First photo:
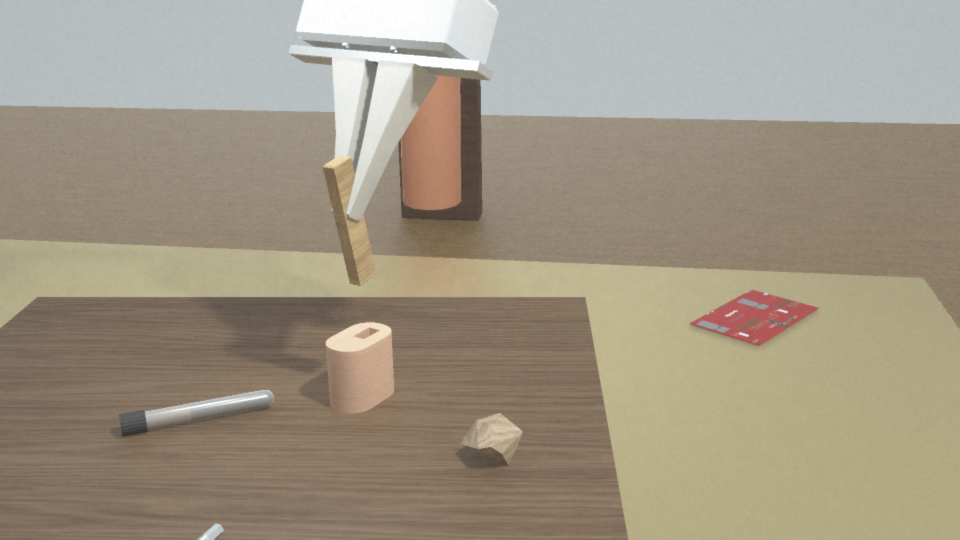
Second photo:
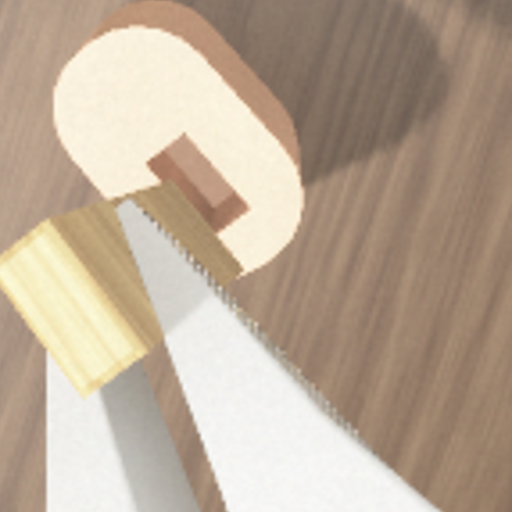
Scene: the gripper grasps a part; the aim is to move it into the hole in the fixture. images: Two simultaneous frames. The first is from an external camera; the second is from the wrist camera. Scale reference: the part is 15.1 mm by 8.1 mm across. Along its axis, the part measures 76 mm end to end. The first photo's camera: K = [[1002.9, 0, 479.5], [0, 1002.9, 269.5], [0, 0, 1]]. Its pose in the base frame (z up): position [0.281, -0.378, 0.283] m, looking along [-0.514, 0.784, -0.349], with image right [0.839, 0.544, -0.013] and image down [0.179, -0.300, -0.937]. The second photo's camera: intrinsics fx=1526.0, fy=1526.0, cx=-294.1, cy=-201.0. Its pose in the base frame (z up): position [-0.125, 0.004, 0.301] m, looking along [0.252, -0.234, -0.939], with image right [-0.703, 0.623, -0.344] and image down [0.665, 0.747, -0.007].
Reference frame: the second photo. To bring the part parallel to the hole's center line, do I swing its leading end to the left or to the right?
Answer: Left
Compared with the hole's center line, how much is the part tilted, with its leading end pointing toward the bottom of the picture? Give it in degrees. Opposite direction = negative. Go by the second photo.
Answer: 9
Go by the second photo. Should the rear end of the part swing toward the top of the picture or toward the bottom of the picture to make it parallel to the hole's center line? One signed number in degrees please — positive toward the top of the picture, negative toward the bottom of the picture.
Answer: -9
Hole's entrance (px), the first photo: (366, 333)
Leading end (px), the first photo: (363, 279)
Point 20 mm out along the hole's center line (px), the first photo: (364, 302)
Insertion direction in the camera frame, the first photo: [0.01, 0.94, 0.35]
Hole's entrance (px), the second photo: (197, 185)
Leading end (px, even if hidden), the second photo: (186, 240)
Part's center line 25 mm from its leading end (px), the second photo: (155, 258)
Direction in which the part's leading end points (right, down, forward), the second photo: [0.44, 0.17, 0.88]
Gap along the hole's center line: 34 mm
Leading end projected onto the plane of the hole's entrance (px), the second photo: (196, 185)
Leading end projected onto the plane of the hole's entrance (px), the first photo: (366, 333)
